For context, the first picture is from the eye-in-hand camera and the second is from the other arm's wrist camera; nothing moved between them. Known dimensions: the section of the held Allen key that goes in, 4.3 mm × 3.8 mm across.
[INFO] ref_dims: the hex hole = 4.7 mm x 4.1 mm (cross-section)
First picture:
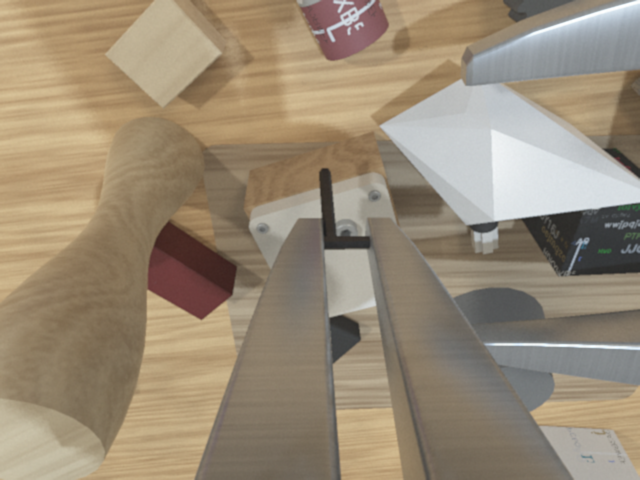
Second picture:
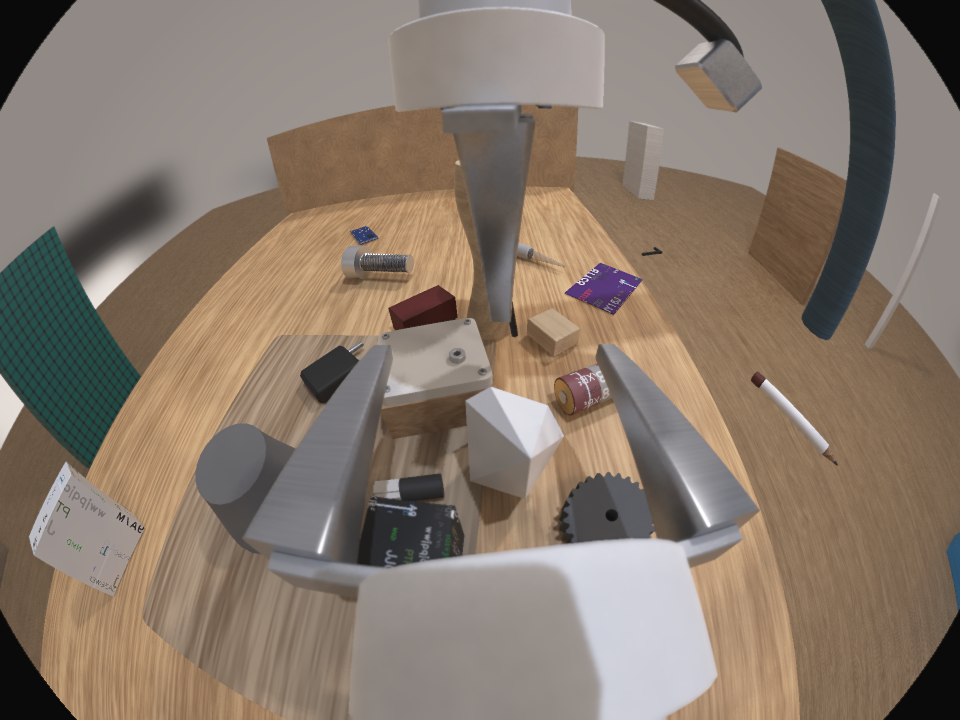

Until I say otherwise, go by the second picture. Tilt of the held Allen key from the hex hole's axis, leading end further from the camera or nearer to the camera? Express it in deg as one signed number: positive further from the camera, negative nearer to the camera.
-1
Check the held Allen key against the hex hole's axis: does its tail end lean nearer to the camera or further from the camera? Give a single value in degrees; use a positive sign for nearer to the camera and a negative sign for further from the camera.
-1
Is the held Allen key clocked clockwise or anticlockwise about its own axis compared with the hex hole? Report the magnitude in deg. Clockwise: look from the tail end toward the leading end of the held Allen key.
Unclear from this view: somewhere between 34 deg clockwise and 6 deg clockwise. A closer look or another angle would help.
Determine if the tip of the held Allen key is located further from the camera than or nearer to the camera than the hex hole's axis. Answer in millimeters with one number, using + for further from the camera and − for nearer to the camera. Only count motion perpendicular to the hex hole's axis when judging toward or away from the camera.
5.0
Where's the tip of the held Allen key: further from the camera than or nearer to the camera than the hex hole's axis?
Further
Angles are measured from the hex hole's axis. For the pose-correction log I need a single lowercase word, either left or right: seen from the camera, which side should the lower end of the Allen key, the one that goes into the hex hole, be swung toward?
left
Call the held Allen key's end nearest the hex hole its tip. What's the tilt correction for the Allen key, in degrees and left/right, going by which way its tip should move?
9° left
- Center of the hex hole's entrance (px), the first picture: (346, 234)
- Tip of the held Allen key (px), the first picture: (324, 171)
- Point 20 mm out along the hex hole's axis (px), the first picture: (350, 267)
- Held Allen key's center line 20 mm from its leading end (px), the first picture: (327, 211)
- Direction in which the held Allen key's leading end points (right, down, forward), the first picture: [-0.04, -0.73, 0.68]
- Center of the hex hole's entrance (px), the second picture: (456, 352)
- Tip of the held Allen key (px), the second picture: (515, 335)
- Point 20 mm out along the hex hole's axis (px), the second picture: (453, 326)
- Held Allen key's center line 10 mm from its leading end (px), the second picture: (512, 322)
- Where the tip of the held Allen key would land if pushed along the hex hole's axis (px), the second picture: (514, 344)
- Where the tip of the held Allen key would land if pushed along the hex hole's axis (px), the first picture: (323, 161)
